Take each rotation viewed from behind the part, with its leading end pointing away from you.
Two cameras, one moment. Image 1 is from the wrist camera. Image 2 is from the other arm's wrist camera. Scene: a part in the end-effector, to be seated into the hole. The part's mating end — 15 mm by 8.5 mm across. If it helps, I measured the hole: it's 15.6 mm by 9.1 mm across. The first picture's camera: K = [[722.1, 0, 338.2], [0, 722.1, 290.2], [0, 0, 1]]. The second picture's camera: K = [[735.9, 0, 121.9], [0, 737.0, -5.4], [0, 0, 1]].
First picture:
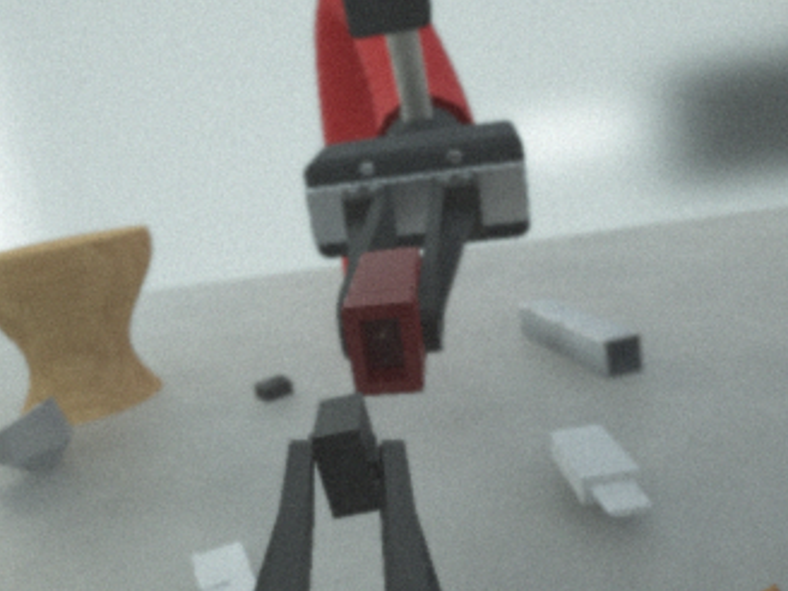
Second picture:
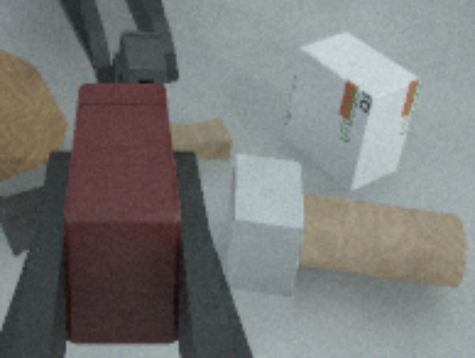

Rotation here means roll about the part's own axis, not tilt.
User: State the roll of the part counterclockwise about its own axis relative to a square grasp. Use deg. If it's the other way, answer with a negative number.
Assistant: 15
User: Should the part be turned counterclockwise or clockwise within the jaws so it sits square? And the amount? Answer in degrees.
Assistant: clockwise, 15°
